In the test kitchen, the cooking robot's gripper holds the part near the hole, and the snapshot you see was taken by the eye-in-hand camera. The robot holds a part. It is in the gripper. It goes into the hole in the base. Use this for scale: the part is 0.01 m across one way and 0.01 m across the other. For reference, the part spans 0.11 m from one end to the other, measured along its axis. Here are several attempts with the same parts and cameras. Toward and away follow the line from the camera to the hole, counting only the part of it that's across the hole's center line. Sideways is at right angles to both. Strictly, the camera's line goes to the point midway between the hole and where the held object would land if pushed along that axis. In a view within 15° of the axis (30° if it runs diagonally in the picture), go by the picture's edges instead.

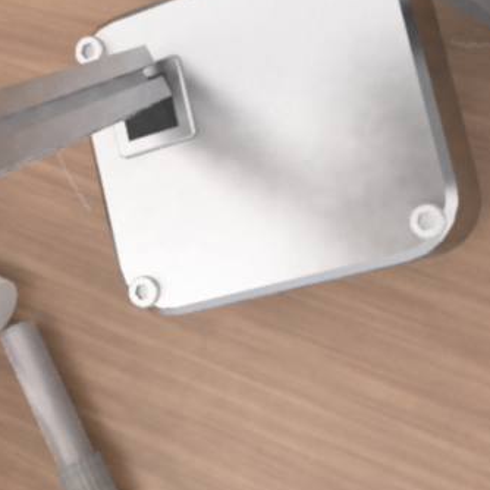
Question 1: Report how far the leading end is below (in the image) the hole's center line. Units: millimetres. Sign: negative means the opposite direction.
-3.8

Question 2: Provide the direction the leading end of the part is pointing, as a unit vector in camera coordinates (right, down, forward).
[0.35, -0.27, 0.90]

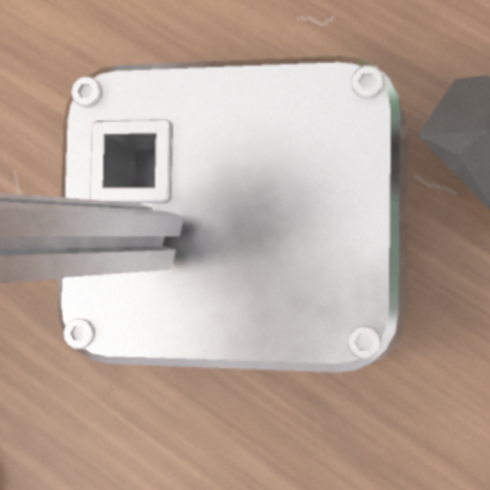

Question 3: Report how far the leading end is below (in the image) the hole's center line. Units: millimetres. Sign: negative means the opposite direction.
11.4

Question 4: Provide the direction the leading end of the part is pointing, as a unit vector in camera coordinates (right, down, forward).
[0.38, 0.00, 0.93]

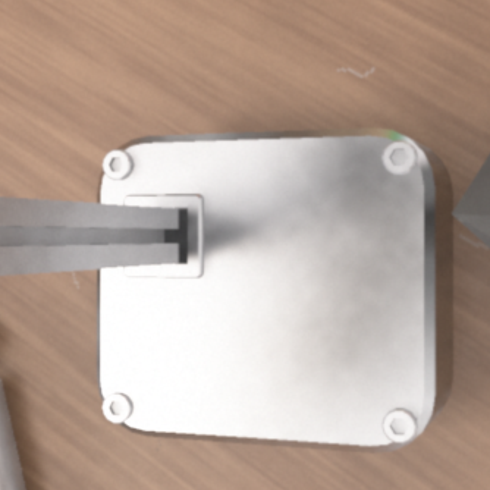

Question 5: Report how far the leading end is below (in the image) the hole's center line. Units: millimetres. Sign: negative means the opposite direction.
0.0

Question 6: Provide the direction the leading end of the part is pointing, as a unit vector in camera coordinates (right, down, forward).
[0.38, 0.00, 0.93]

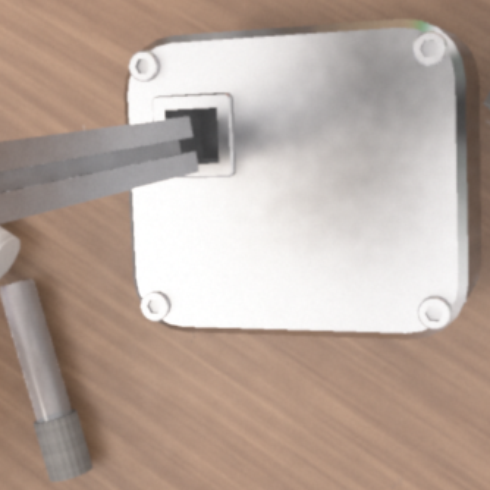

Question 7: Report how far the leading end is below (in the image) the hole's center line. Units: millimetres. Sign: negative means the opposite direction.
1.7

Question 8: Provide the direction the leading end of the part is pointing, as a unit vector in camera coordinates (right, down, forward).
[0.40, -0.15, 0.90]

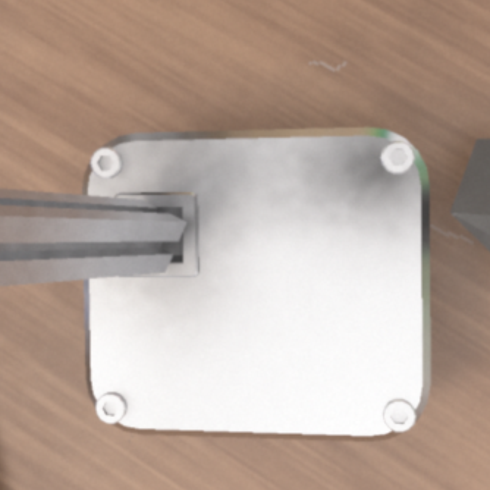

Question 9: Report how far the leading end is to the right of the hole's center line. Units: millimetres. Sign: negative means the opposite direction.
0.0

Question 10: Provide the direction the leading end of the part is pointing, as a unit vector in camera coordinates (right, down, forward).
[0.38, 0.00, 0.93]

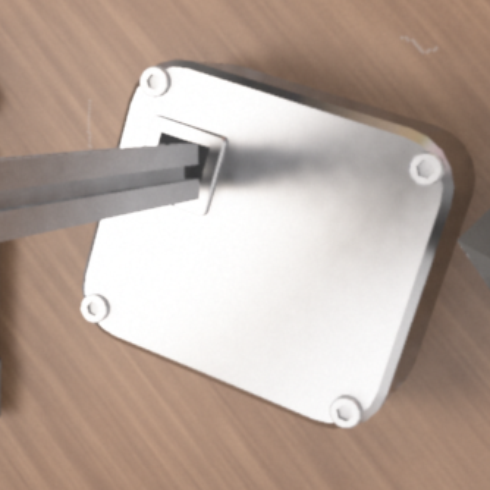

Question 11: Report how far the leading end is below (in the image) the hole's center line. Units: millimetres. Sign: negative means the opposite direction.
1.1

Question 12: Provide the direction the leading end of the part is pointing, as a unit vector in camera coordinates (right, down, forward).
[0.41, -0.11, 0.90]

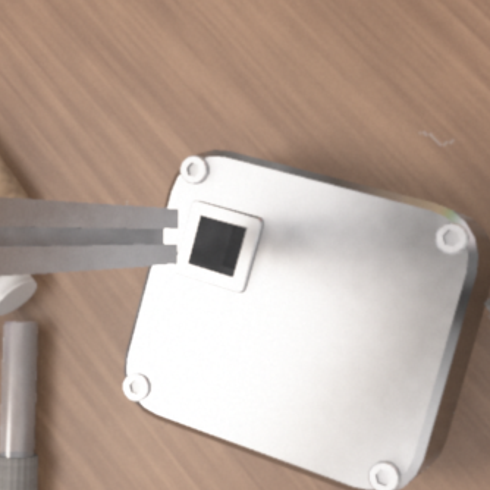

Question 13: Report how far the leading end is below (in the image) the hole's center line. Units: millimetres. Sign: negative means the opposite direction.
-0.6

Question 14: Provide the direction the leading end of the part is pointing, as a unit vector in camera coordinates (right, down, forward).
[0.38, 0.00, 0.93]
